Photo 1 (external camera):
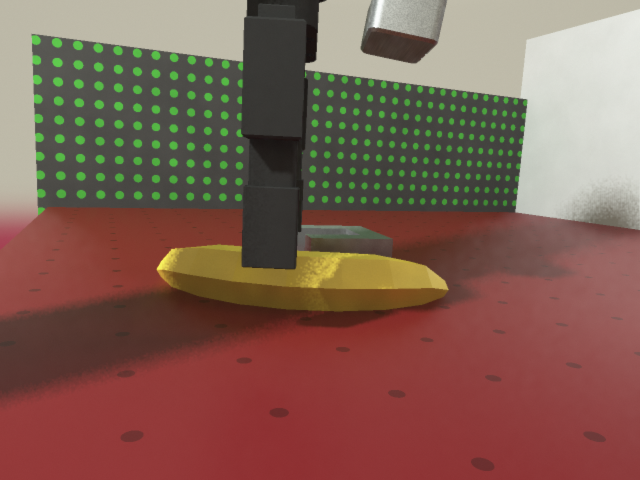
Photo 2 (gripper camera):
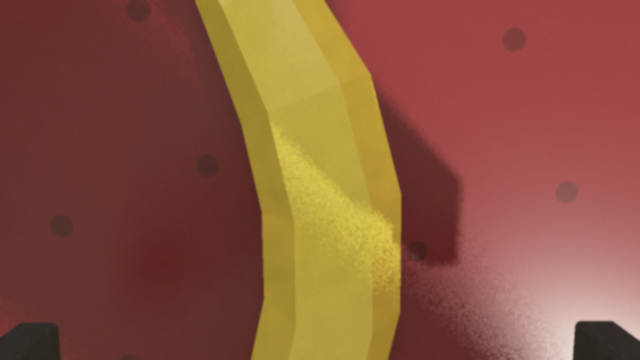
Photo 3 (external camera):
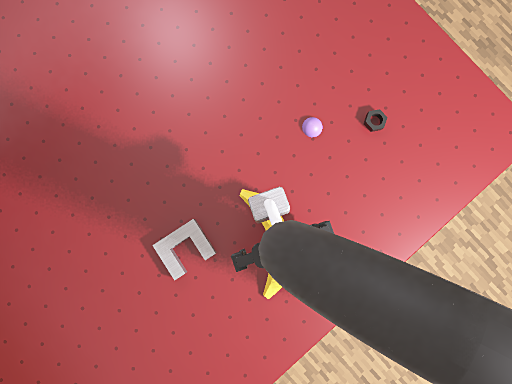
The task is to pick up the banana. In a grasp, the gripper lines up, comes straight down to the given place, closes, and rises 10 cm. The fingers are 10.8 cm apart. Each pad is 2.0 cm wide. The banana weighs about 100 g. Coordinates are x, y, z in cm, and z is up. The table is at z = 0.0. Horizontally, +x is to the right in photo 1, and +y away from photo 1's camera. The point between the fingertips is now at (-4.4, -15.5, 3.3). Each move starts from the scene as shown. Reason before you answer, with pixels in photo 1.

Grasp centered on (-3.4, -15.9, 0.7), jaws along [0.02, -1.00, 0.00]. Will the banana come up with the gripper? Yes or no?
Open fingertips: (297, 271) and (290, 324)
Their height above the table: 0.7 cm
Way in: clear.
The fingers overlap it by 2.2 cm from their tips.
Width at the pads: 3.4 cm
Once gripped, the pads press on it about 5° from head-on.
Weight: about 100 g
Center of mass: (293, 277), 1.0 cm horizontally from the middle of where it's gripped
The pads can hold that.
Answer: Yes

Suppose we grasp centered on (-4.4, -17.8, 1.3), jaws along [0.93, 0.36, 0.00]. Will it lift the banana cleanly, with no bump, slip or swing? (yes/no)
Open fingertips: (161, 295) and (368, 285)
Their height above the table: 1.3 cm
Way in: a finger hits the banana at (368, 257).
Answer: no

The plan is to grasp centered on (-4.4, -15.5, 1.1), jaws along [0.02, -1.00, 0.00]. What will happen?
Open fingertips: (282, 264) and (268, 312)
Their height above the table: 1.1 cm
Way in: clear.
The fingers overlap it by 1.8 cm from their tips.
Width at the pads: 3.7 cm
Once gripped, the pads press on it about 5° from head-on.
Weight: about 100 g
Center of mass: (293, 277), 1.1 cm horizontally from the middle of where it's gripped
The pads can hold that.
Answer: It's held firmly, and lifts cleanly.

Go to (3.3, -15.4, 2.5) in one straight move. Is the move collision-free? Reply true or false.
Path of the gripper's tip: (278, 244) to (417, 264)
Height above the table: 3.3 cm to 2.5 cm
Nothing is in the way.
Answer: true
